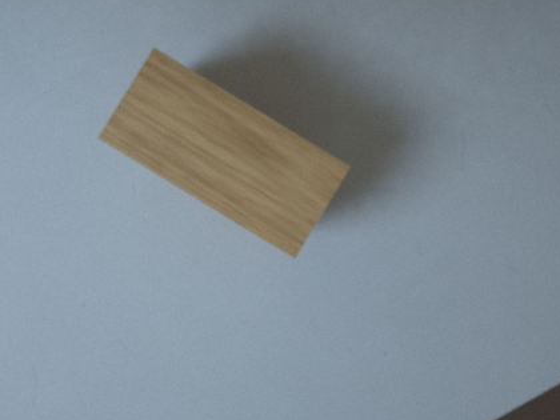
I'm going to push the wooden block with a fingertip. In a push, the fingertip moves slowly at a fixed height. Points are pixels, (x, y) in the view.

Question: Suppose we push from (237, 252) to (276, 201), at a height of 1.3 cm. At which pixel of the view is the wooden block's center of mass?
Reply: (224, 155)

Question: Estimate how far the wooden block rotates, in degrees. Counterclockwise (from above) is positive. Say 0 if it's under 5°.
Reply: 25
